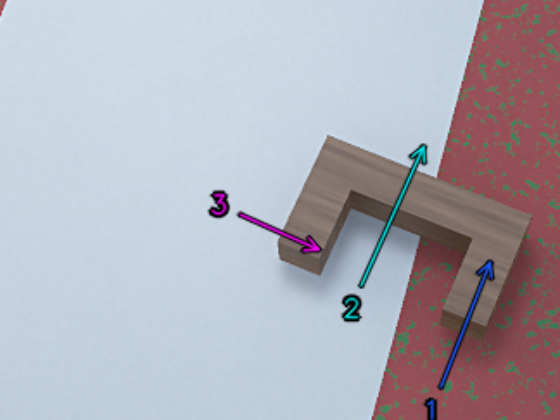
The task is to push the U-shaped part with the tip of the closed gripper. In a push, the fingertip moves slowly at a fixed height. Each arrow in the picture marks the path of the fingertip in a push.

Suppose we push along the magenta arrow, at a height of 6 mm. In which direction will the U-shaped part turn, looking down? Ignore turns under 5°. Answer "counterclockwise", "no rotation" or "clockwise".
counterclockwise
